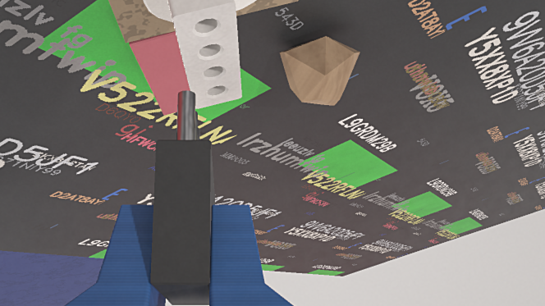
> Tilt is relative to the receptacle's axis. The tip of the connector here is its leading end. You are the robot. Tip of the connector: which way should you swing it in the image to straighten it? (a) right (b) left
b
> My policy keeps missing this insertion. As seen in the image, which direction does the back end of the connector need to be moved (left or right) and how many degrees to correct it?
Right, 14 degrees
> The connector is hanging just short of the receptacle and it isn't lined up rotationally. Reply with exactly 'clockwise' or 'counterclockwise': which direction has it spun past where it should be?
clockwise
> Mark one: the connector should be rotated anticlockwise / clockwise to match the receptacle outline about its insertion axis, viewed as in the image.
anticlockwise
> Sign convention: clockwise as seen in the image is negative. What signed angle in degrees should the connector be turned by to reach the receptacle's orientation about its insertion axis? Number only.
3
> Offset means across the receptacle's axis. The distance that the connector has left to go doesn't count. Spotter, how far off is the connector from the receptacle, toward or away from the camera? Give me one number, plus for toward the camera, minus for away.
-3.5 mm
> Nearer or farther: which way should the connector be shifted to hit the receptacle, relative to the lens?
Nearer
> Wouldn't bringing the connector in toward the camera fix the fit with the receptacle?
Yes
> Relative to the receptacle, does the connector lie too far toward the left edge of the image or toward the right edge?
It lies too far toward the left edge.
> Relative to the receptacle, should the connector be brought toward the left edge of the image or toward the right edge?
It should be brought toward the right edge.
